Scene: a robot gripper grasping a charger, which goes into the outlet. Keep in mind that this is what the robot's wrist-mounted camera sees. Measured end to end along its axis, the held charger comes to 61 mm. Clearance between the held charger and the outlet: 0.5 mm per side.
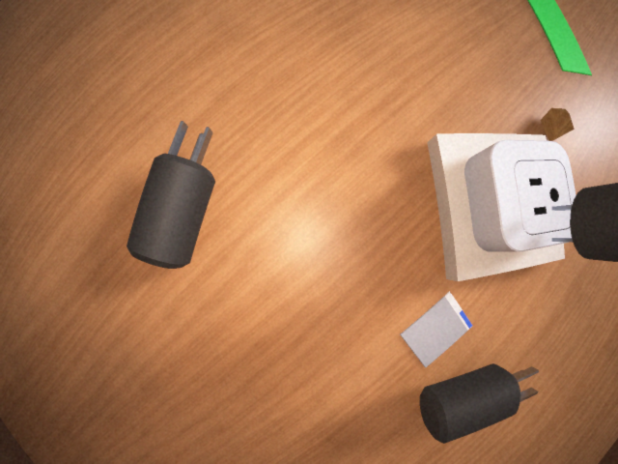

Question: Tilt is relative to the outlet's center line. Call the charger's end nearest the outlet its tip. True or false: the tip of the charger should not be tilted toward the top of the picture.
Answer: True

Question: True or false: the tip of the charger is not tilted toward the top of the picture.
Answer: False

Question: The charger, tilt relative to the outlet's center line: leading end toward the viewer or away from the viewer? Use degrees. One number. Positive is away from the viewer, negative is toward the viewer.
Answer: 2

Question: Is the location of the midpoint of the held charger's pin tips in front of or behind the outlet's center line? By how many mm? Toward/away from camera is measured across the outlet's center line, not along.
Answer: behind, 0.4 mm

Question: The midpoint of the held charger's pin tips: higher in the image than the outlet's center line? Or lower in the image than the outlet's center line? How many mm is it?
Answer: lower, 13.5 mm

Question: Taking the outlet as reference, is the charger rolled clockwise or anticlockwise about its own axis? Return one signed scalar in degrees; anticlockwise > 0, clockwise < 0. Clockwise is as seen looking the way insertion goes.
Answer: -6

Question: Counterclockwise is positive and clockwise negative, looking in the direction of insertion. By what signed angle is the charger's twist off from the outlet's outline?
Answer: -6°
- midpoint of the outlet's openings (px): (545, 195)
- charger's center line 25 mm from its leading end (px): (607, 223)
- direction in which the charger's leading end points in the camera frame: [0.00, 0.00, 1.00]
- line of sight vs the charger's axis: 46°
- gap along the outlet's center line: 8.6 mm
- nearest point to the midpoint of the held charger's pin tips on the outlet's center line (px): (558, 192)
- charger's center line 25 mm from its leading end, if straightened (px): (607, 219)
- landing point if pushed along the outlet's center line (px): (551, 225)
